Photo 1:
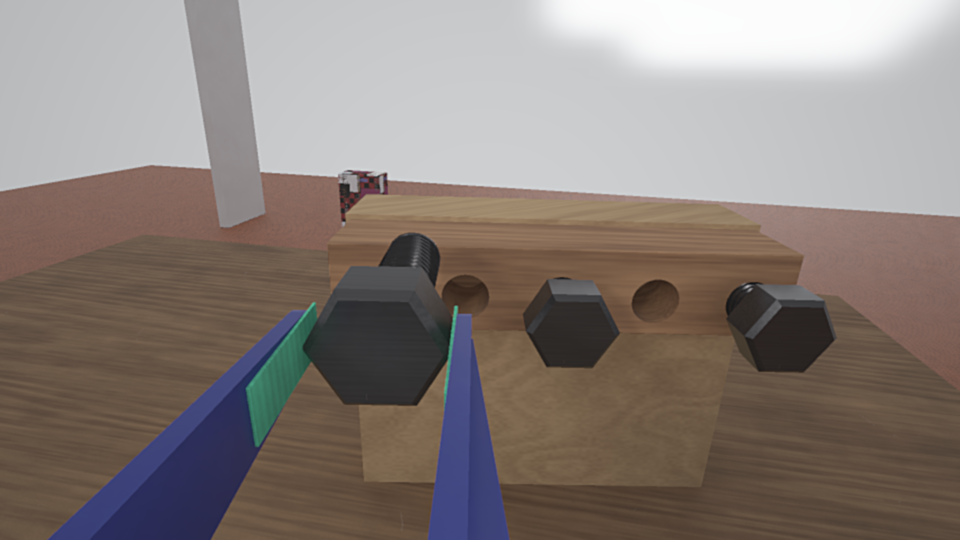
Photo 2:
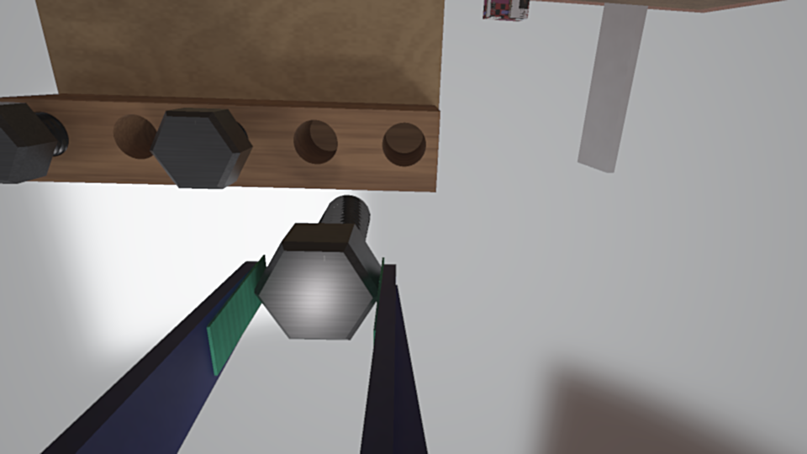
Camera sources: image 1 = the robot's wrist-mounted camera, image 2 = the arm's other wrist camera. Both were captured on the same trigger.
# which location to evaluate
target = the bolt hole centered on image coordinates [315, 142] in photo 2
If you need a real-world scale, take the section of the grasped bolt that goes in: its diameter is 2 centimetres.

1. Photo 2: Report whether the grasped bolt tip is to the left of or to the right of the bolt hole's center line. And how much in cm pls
Right, 1.74 cm

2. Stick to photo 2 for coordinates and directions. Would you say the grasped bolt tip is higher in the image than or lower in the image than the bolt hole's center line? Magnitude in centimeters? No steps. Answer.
Lower, 2.75 cm

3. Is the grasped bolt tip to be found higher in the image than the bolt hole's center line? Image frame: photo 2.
No

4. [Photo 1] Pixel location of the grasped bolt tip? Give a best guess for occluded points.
(414, 257)

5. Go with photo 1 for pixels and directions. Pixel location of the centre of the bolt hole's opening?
(465, 297)

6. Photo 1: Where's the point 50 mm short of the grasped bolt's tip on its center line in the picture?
(390, 318)

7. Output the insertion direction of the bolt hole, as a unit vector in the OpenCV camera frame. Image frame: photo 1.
[-0.01, -0.34, 0.94]

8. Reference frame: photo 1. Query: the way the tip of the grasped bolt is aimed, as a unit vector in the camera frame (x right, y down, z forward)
[-0.01, -0.34, 0.94]

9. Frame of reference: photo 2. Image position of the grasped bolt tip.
(348, 215)

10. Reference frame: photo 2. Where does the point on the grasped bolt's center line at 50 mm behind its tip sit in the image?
(328, 266)

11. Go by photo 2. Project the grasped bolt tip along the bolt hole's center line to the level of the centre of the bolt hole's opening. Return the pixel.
(355, 198)

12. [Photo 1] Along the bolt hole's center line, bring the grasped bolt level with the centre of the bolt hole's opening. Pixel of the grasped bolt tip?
(422, 236)
